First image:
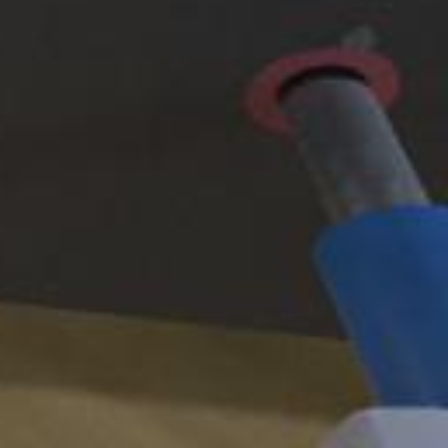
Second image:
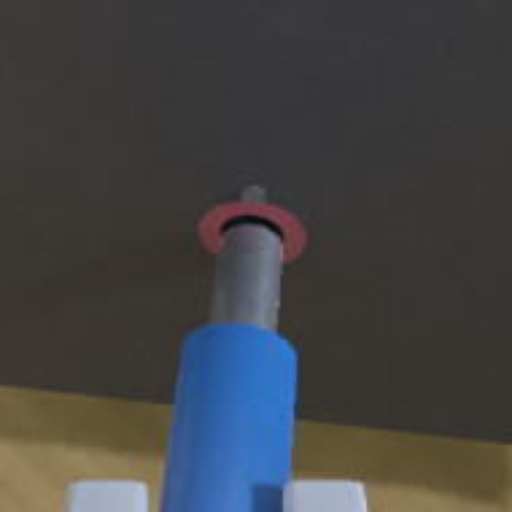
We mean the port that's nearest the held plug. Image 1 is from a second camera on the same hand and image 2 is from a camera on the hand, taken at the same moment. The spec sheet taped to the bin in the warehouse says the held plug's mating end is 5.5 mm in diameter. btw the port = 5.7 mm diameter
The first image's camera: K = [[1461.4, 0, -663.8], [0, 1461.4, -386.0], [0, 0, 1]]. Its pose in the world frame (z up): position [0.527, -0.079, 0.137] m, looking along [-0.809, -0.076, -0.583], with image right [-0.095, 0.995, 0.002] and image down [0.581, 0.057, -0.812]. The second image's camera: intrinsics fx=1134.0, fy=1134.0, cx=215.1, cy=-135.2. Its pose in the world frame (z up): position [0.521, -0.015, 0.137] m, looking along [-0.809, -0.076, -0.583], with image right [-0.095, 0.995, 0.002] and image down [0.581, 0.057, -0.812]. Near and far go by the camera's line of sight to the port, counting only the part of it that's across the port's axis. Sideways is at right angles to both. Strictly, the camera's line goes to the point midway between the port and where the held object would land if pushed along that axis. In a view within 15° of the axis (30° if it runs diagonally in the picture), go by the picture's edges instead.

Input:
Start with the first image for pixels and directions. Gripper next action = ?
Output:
It's lined up and straight, so push it straight in.
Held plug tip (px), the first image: x=322, y=93
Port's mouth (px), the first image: x=321, y=91
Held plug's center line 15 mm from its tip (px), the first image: x=428, y=309
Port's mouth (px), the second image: x=252, y=234
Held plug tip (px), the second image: x=252, y=237
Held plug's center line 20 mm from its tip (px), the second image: x=227, y=470
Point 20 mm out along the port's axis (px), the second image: x=227, y=465
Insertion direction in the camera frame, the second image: [0.12, -0.58, 0.81]
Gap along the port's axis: 0.2 mm
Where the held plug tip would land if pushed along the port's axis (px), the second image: x=252, y=235
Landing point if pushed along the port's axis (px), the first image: x=321, y=91
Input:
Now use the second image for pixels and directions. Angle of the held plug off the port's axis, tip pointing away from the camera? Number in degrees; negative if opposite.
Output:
-1.1
